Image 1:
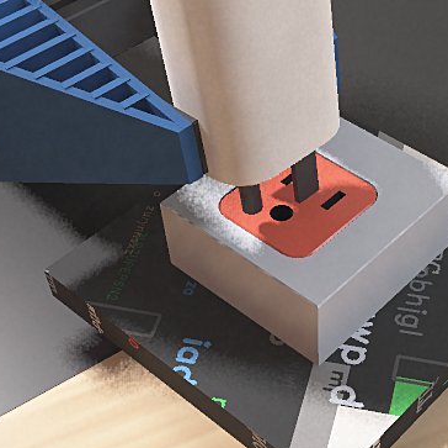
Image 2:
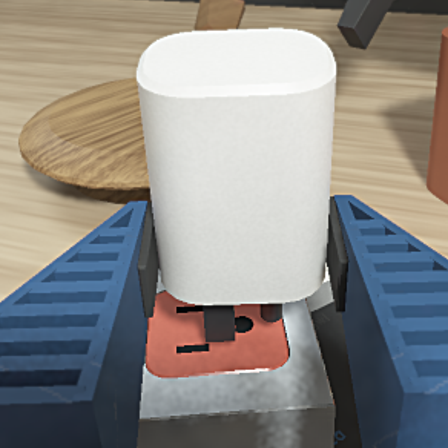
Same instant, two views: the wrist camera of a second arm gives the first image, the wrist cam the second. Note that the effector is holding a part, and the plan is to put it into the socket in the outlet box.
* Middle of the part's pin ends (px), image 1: (272, 196)
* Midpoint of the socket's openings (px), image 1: (298, 199)
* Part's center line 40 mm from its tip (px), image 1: (248, 35)
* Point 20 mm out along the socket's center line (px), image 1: (296, 131)
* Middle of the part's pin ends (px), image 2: (244, 316)
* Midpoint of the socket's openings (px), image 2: (215, 326)
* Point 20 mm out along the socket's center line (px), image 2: (211, 252)
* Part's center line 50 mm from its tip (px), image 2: (237, 117)
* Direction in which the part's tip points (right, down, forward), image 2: [0.04, 0.86, 0.51]
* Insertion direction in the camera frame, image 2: [0.04, 0.91, 0.42]
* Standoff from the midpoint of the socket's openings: 4.1 mm
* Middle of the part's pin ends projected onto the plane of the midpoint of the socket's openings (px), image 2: (244, 331)
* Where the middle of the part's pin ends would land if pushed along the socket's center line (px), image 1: (272, 209)
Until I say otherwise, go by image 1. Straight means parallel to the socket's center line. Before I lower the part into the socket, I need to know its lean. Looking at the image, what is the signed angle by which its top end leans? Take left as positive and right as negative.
4°
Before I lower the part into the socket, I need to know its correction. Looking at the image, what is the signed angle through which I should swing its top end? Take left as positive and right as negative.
-4°
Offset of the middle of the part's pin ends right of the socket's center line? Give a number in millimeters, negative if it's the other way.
-6.1
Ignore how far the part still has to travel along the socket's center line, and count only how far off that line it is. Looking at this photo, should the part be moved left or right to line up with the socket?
It should be moved right.
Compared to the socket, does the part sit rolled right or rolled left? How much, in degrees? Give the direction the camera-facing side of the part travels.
Left, 4°
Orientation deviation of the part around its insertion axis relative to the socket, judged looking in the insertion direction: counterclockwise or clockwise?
clockwise
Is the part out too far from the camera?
No
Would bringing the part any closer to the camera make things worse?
Yes
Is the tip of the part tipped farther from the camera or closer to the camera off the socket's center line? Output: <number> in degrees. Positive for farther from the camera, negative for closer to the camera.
-4
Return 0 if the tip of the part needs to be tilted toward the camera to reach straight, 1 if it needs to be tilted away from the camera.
1
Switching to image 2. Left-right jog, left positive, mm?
6.5 mm
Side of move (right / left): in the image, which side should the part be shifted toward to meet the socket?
Left
